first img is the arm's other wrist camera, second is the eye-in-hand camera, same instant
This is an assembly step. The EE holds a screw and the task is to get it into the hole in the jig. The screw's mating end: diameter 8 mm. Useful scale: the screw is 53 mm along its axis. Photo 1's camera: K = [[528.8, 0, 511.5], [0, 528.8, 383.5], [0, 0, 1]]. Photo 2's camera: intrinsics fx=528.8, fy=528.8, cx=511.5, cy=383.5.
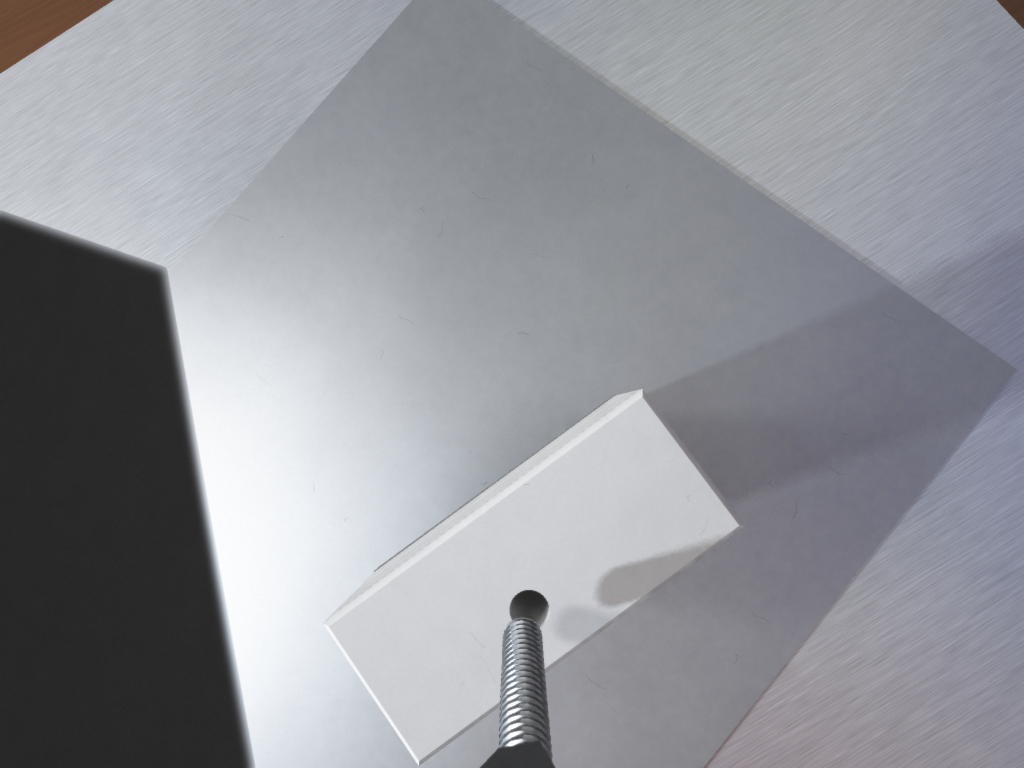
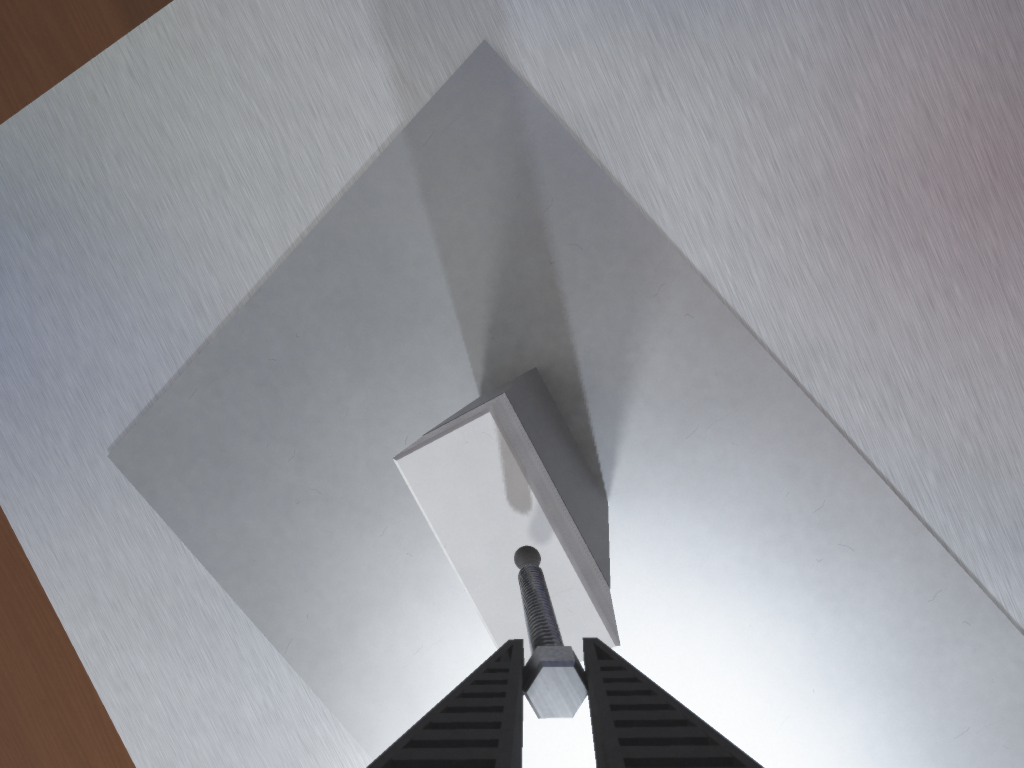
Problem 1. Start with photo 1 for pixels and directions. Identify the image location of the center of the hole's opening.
[529, 610]

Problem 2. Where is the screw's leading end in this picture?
[522, 635]

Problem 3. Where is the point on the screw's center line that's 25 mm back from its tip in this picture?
[524, 728]

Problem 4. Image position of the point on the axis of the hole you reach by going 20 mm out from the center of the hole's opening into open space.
[528, 651]

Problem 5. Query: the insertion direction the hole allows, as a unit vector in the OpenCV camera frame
[0.04, 0.06, 1.00]

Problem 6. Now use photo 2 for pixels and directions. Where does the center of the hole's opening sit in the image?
[527, 558]

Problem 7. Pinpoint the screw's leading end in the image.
[530, 575]

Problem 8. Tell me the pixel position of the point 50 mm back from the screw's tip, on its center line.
[554, 681]

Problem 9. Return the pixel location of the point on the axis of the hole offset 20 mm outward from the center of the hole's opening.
[522, 588]

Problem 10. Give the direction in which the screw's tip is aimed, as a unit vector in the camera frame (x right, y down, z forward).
[-0.07, -0.08, 0.99]

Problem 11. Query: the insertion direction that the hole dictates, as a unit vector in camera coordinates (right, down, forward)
[0.09, -0.09, 0.99]

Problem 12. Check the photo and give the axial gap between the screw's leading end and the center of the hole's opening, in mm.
8.7 mm

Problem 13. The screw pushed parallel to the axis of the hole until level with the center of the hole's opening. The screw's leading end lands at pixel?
[532, 563]

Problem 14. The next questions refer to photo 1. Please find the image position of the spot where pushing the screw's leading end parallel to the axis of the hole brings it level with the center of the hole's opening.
[523, 618]

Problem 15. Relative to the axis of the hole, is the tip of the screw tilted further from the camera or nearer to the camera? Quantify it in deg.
Nearer, 9 degrees

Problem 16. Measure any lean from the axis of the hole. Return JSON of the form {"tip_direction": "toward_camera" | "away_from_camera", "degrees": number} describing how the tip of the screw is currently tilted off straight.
{"tip_direction": "toward_camera", "degrees": 9}

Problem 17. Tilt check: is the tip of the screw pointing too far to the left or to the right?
left

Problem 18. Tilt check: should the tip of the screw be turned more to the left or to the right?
right

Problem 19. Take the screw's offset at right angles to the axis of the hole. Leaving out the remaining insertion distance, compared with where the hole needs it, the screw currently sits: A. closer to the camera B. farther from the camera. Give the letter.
B

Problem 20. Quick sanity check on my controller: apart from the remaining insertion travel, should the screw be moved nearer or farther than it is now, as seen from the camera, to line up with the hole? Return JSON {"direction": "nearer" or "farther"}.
{"direction": "nearer"}

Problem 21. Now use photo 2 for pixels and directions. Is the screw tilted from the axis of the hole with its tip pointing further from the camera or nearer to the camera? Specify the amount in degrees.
Further, 2 degrees

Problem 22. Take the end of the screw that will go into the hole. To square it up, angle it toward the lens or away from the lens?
Toward the lens
